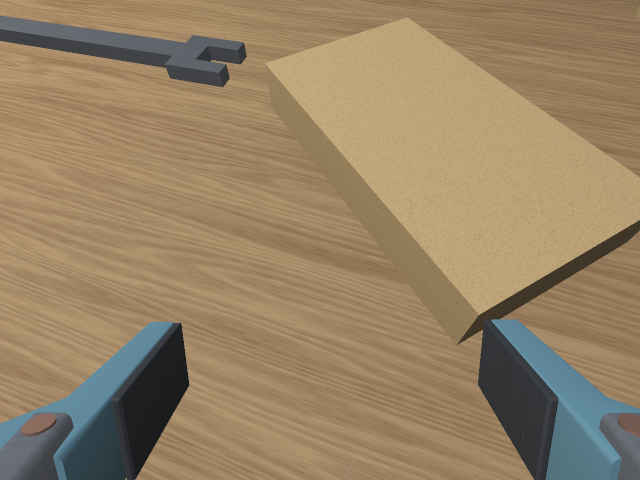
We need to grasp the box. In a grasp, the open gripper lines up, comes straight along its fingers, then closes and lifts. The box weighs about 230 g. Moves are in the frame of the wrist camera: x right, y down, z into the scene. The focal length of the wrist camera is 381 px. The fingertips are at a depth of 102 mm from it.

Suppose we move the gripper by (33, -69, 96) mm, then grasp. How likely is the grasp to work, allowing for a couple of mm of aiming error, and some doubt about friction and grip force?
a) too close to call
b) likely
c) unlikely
c

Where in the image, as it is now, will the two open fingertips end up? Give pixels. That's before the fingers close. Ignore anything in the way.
(313, 167) and (465, 164)
